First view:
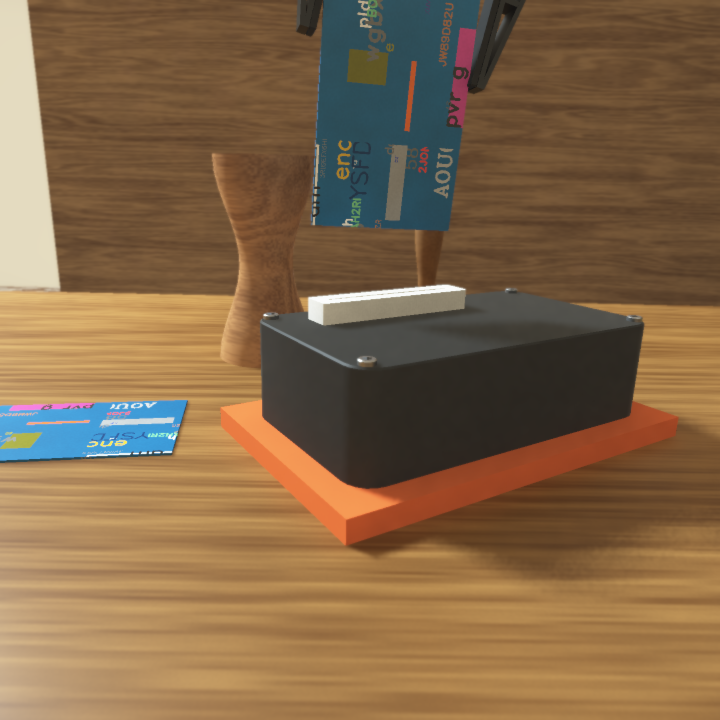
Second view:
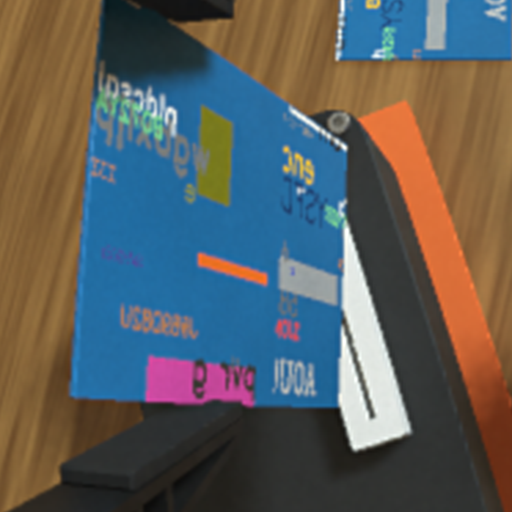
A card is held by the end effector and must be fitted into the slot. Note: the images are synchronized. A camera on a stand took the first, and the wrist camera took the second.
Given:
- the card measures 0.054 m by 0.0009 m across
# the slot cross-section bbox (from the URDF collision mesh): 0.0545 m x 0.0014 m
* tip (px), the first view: (381, 228)
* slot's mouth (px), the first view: (391, 293)
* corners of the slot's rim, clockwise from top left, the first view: (330, 298), (443, 288), (445, 288), (332, 299)
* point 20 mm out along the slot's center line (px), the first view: (393, 240)
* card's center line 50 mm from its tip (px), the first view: (395, 85)
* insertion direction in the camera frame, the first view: [-0.02, 0.96, 0.29]
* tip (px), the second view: (341, 274)
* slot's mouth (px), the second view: (338, 304)
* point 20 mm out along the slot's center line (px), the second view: (313, 291)
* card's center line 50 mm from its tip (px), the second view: (224, 229)
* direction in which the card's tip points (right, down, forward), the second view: [0.47, 0.18, 0.86]
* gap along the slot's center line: 24.0 mm
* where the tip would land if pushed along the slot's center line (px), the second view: (368, 292)
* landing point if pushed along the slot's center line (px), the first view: (379, 290)
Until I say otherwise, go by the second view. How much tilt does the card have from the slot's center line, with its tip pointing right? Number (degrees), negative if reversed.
7
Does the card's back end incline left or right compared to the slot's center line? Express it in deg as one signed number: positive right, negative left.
-7
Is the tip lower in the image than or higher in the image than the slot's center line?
higher
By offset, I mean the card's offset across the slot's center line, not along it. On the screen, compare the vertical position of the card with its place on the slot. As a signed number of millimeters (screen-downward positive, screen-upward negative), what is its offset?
-2.4 mm
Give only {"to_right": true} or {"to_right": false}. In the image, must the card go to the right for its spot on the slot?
{"to_right": false}
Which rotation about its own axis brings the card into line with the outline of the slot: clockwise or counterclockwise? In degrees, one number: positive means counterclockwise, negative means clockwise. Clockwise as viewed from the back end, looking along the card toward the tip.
20
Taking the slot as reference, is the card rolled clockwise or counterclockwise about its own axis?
clockwise
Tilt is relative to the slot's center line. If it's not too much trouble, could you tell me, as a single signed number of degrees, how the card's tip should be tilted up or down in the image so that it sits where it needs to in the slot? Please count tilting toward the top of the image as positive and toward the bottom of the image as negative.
-2°
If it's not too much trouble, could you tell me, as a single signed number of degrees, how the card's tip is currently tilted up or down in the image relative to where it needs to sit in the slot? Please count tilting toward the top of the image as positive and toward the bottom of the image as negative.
+2°
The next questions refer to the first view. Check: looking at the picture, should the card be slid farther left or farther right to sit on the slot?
Farther right
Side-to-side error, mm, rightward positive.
-4.5 mm
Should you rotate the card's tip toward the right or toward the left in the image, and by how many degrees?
Toward the right, 4°
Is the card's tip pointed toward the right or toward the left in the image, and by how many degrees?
Toward the left, 4°
